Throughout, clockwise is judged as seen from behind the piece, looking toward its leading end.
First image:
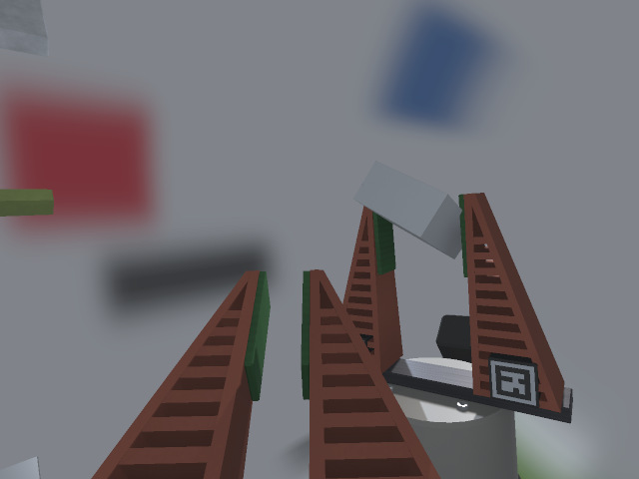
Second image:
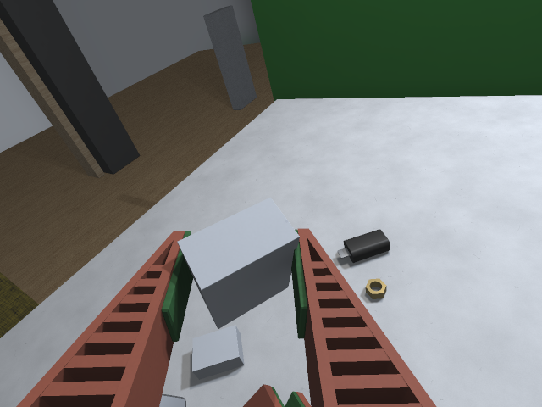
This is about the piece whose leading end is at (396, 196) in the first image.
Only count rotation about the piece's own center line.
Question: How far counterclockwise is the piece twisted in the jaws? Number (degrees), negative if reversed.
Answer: 30

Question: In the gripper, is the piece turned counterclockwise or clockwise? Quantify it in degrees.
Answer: counterclockwise, 30°
